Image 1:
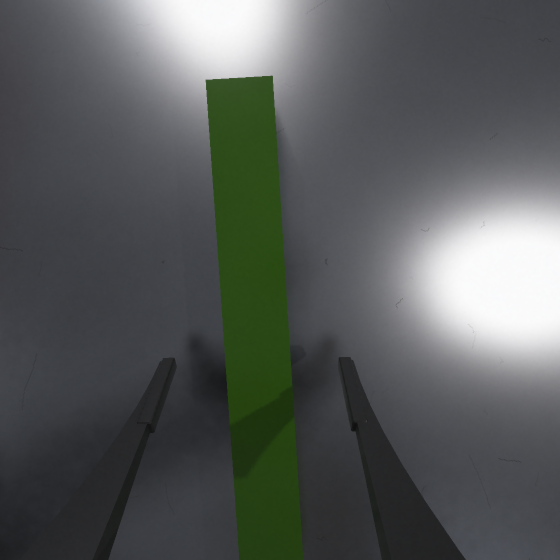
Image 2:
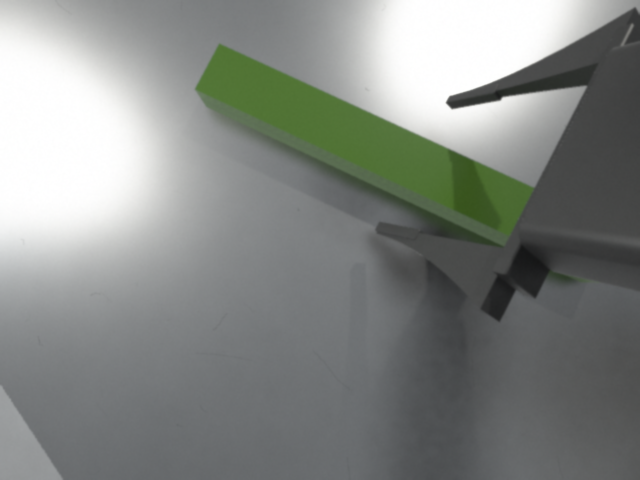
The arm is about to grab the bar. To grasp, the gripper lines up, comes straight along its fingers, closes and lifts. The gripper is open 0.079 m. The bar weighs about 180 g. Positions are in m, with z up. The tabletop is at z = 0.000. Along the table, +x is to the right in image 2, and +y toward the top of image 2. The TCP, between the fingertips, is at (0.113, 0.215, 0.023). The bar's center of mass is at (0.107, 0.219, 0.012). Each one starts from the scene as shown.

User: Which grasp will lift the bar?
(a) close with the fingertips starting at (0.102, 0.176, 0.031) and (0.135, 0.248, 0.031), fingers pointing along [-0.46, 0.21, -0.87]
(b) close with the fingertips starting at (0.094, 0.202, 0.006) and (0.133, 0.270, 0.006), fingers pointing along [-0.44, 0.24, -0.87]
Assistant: (b)
